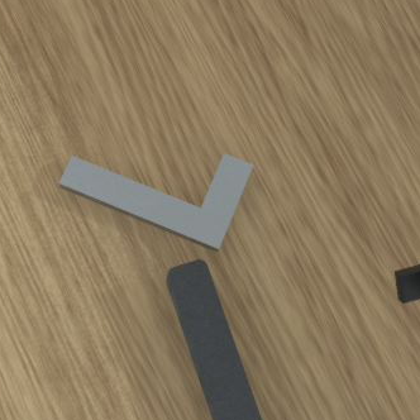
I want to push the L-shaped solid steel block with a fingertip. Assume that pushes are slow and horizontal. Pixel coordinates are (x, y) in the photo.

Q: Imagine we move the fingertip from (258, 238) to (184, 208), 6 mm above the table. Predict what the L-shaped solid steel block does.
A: It slides along with almost no turn.
